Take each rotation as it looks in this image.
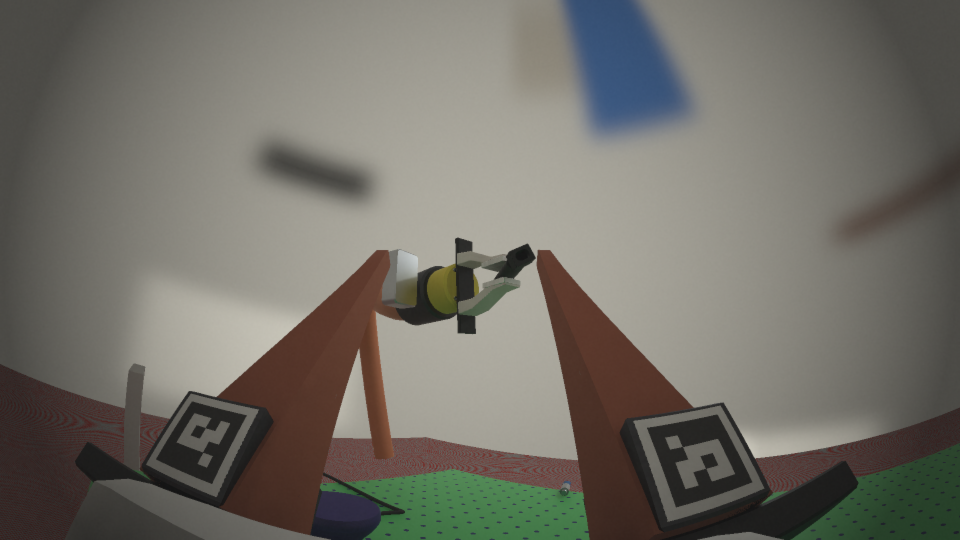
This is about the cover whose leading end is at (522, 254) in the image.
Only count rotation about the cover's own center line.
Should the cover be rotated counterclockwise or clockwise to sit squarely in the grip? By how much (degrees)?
Clockwise, 23.9 deg
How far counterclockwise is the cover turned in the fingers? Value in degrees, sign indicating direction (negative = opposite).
23.9
